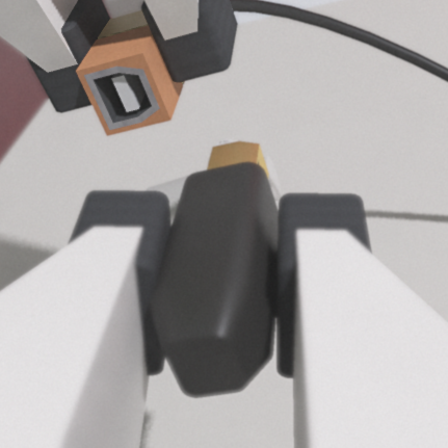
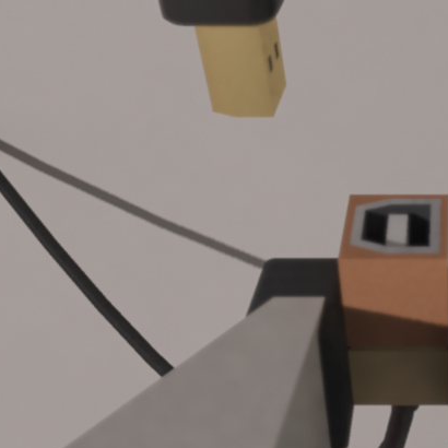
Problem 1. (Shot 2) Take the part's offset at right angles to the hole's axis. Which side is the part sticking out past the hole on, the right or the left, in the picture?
left

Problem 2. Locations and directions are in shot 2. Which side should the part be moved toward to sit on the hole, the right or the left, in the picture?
right

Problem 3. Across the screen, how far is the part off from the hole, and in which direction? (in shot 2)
15.1 mm to the left

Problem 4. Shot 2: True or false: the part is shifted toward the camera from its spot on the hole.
False

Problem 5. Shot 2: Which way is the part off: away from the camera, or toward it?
away

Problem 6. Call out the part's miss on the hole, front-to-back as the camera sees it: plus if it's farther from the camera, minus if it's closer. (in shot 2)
+15.0 mm
